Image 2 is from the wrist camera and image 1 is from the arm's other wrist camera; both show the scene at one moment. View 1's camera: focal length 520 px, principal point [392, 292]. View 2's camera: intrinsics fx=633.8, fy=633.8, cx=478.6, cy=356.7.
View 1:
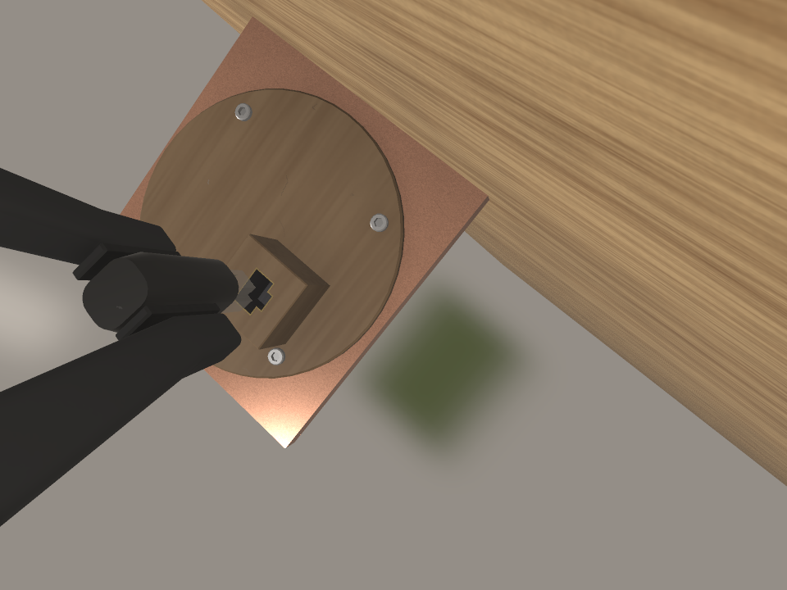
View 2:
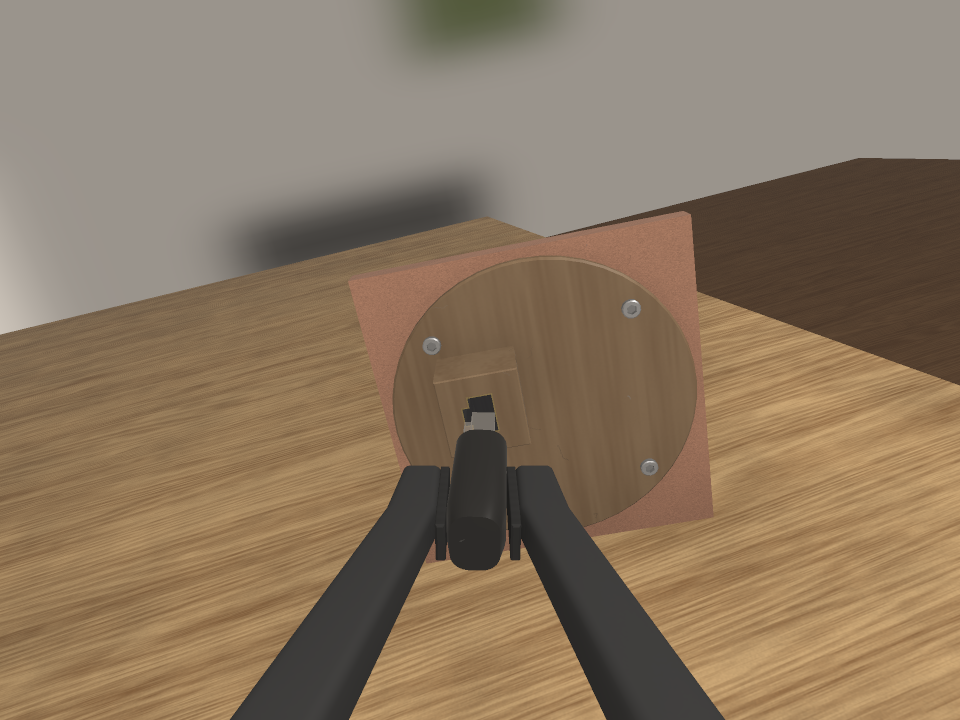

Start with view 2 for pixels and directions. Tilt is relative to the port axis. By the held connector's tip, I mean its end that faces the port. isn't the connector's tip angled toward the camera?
yes
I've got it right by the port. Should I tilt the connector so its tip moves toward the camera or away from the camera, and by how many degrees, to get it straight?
Tip away from the camera, 2°
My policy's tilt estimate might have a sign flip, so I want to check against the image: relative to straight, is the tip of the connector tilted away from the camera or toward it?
The tip is tilted toward the camera.
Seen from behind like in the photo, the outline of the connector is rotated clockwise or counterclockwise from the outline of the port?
clockwise
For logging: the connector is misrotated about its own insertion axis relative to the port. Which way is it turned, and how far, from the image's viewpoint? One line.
clockwise 11 degrees
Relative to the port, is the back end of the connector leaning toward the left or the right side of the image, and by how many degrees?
Toward the left side, 3 degrees
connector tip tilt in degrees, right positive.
3
